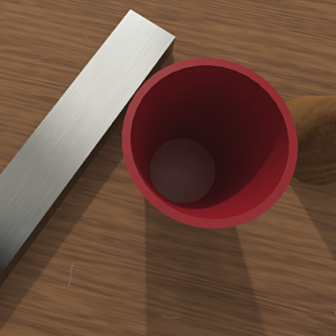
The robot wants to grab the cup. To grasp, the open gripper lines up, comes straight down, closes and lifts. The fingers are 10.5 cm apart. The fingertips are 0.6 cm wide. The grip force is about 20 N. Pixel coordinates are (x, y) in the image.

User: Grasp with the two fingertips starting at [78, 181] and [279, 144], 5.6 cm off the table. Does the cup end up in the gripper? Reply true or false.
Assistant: true
